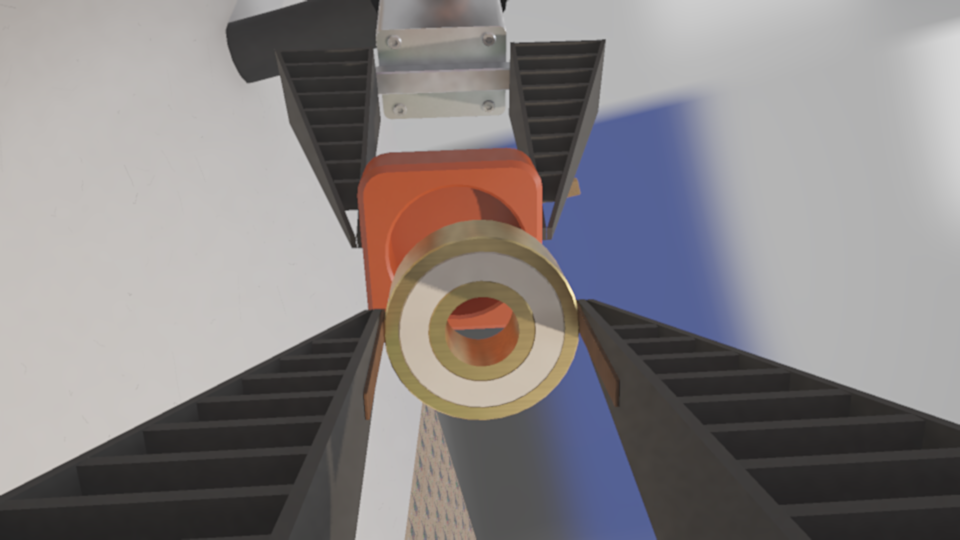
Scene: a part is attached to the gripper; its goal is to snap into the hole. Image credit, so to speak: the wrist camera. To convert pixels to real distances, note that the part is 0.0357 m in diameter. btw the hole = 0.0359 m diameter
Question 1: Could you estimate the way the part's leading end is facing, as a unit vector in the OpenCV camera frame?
[-0.05, -0.29, 0.96]

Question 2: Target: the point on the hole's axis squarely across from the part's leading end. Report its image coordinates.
(464, 336)

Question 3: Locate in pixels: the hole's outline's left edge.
(388, 261)

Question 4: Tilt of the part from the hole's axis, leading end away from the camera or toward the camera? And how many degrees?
Away, 5°

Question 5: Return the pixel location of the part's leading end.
(478, 307)

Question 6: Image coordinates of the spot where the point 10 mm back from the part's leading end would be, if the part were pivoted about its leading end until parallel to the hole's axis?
(481, 329)

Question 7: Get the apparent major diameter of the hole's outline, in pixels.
137 px

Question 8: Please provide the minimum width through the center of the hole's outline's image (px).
128 px

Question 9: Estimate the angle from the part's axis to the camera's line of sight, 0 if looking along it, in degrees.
20°

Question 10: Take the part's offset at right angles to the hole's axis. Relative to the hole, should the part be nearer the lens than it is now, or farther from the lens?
Farther

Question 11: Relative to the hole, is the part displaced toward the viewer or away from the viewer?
Toward the viewer

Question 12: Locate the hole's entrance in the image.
(457, 254)

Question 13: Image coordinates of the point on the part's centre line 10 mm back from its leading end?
(481, 325)

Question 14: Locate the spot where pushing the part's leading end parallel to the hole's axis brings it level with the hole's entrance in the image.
(468, 230)

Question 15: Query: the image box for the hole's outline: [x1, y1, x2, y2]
[388, 187, 525, 316]
